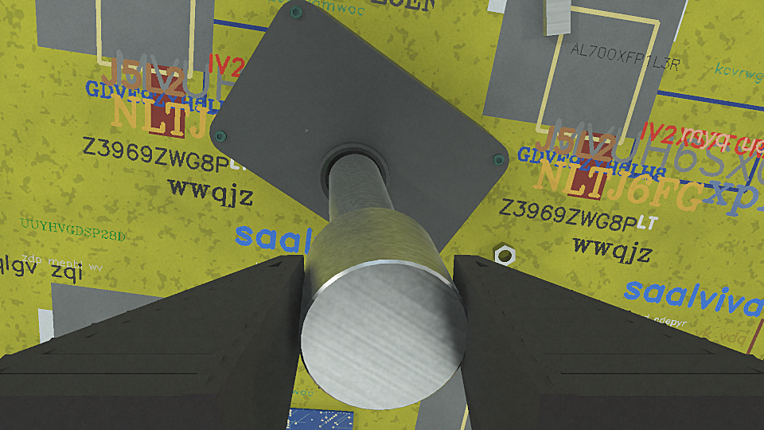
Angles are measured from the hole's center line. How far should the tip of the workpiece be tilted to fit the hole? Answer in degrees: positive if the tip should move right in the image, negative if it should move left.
+5°

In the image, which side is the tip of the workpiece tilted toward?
Left

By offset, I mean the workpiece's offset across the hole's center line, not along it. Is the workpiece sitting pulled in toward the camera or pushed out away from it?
Pulled in toward the camera, 1.6 mm.

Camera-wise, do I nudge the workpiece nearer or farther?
farther
